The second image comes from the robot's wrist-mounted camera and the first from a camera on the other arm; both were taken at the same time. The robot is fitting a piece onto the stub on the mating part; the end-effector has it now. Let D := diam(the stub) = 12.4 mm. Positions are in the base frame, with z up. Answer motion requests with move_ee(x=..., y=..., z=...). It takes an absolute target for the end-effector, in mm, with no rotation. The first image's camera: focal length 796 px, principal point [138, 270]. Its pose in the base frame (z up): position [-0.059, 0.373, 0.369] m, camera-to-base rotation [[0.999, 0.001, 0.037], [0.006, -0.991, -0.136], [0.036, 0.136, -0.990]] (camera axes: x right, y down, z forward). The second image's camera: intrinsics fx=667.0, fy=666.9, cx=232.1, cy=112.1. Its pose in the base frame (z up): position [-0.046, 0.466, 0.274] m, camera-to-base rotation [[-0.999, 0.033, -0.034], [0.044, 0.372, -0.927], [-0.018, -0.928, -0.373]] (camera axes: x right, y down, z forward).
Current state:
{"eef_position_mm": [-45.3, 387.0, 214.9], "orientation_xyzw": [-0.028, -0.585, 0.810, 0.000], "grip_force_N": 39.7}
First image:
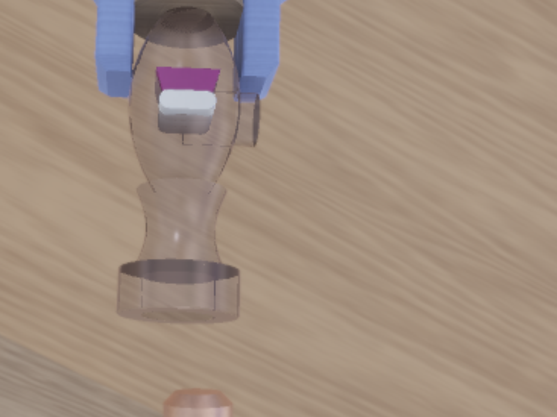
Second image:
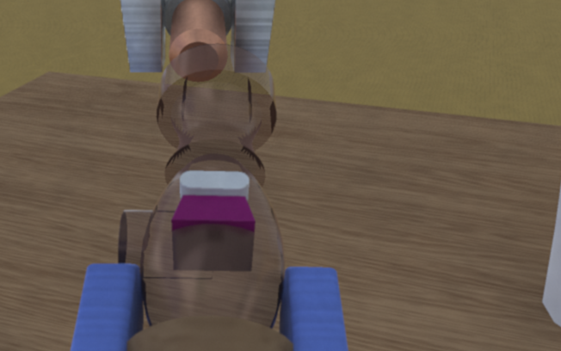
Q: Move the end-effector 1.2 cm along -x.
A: move_ee(x=-57.3, y=387.0, z=214.9)
